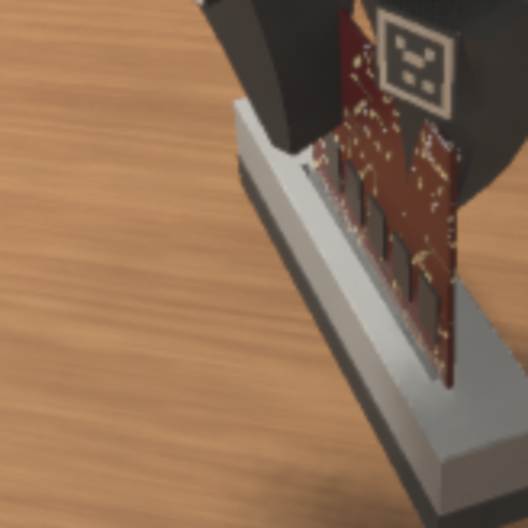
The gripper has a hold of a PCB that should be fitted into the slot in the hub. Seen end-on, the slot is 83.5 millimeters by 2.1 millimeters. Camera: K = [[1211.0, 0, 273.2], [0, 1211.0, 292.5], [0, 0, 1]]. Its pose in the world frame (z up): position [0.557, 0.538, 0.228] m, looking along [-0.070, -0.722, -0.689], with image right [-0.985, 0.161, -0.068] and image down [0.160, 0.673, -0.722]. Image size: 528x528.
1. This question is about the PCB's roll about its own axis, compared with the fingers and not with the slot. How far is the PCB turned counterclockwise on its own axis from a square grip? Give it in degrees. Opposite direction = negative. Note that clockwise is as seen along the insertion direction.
-28
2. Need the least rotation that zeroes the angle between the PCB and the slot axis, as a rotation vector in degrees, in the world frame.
[-3, -1, 0]
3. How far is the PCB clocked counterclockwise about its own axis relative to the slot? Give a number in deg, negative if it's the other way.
-1
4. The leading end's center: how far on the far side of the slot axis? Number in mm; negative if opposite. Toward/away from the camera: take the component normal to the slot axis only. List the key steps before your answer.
Leading end at (376, 269), slot at (363, 261)
Gap along the axis ≈ 7.7 mm
Pushed straight in, it lands at (376, 293)
Its miss has a component of 32.6 px toward the camera
Scale that way ≈ 2.87 px/mm
Offset = 32.6 / 2.87 = 11.4 mm
Final answer: -11.4
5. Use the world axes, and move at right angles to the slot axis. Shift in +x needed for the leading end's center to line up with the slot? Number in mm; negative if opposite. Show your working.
Move right ≈ -3.0 mm, along [-0.98, 0.21, 0.00]
Move away from the camera ≈ 11.3 mm, along [-0.21, -0.98, 0.00]
x: -3.0 × -0.98 + 11.3 × -0.21 = 0.6 mm
Final answer: 0.6
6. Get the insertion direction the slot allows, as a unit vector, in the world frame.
[0.00, 0.00, -1.00]
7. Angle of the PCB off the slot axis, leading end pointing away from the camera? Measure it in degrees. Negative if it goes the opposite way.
-3
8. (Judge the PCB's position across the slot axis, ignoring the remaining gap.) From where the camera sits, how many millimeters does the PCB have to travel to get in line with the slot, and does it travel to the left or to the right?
3.0 mm, to the left
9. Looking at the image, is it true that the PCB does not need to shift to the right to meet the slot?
Yes
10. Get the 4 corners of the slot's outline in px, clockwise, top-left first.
(302, 168), (309, 166), (438, 374), (429, 376)
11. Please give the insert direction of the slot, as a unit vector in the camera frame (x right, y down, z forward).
[0.07, 0.72, 0.69]
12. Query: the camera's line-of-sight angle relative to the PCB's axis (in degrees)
50°
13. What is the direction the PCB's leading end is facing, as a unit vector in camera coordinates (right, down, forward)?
[0.09, 0.75, 0.65]
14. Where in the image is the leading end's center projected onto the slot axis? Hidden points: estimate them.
(363, 237)
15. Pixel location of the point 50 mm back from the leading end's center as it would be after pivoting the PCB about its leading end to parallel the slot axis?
(374, 86)
